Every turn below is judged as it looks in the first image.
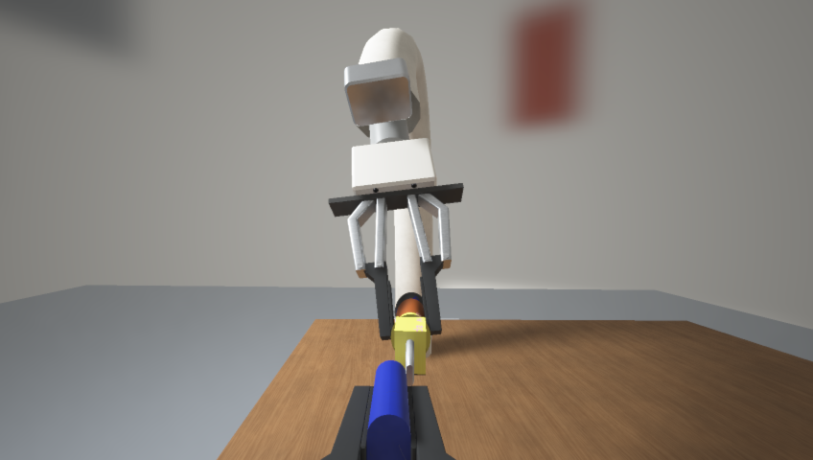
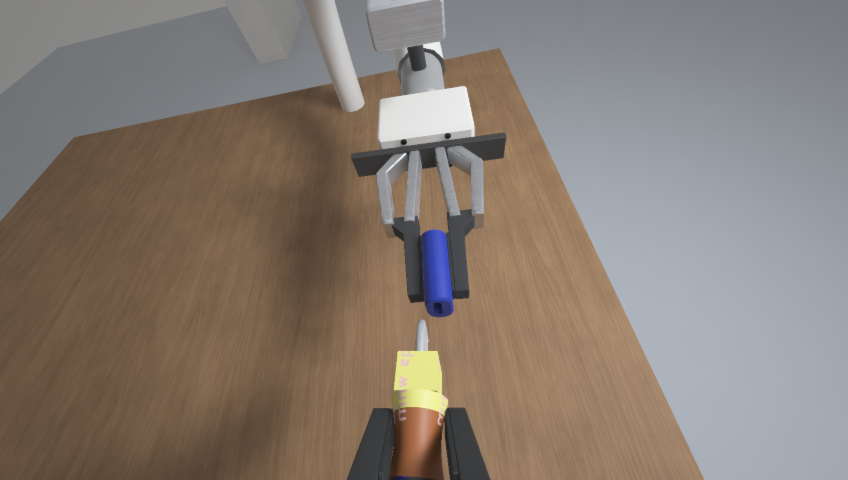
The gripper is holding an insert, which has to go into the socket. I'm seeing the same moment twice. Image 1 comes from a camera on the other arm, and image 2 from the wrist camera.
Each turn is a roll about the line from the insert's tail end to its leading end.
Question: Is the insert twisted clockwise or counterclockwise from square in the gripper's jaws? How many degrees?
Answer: 6 degrees clockwise
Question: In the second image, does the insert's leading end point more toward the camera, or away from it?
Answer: away
